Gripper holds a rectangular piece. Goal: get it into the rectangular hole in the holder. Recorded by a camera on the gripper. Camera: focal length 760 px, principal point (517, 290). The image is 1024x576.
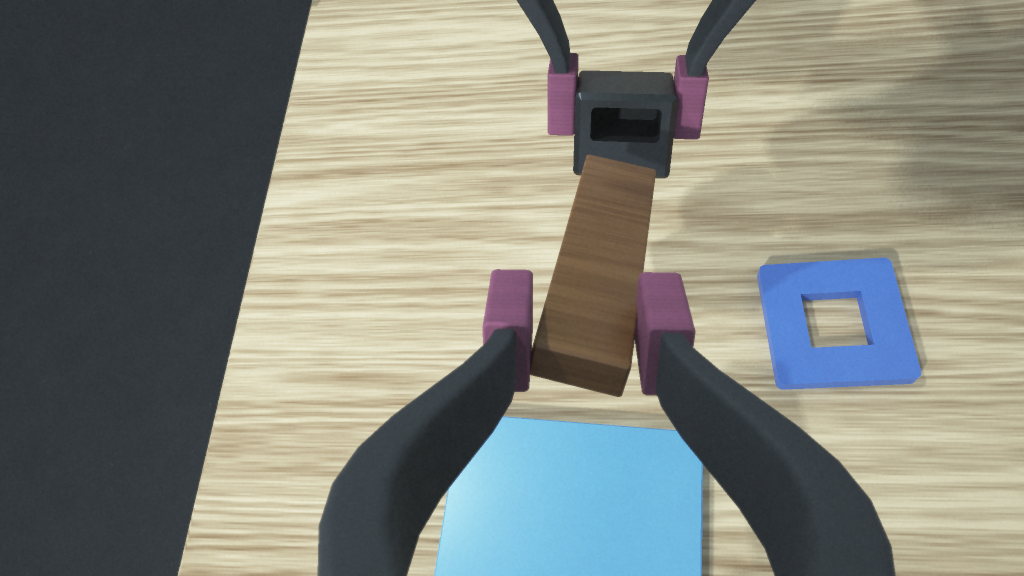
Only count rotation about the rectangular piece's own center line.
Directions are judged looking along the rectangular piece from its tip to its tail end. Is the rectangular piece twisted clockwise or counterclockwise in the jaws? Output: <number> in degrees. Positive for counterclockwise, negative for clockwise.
9
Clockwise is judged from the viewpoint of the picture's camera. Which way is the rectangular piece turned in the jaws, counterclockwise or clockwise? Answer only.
clockwise
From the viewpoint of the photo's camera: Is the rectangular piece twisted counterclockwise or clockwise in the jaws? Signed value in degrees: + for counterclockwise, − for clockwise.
-9
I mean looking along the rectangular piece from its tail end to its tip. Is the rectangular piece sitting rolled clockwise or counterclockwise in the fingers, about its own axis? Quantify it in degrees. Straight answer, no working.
clockwise, 9 degrees
